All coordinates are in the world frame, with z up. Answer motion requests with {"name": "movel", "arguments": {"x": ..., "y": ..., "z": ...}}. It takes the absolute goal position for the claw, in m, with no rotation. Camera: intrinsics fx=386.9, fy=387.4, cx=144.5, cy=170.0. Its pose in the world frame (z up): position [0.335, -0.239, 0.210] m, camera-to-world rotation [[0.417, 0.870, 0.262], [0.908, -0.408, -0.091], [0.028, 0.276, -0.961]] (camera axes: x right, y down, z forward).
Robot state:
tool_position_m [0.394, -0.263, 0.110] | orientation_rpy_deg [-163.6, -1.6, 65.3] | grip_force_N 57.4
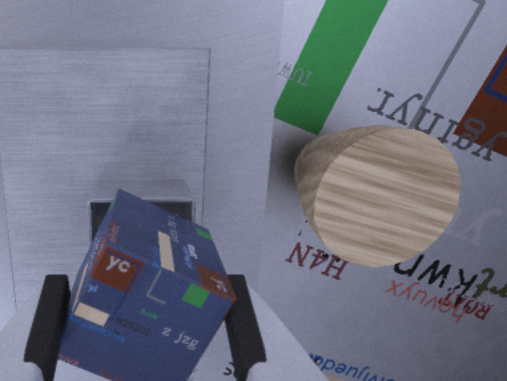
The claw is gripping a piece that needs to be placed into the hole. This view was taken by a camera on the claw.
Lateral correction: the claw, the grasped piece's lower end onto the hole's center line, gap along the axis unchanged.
{"name": "movel", "arguments": {"x": 0.394, "y": -0.263, "z": 0.110}}
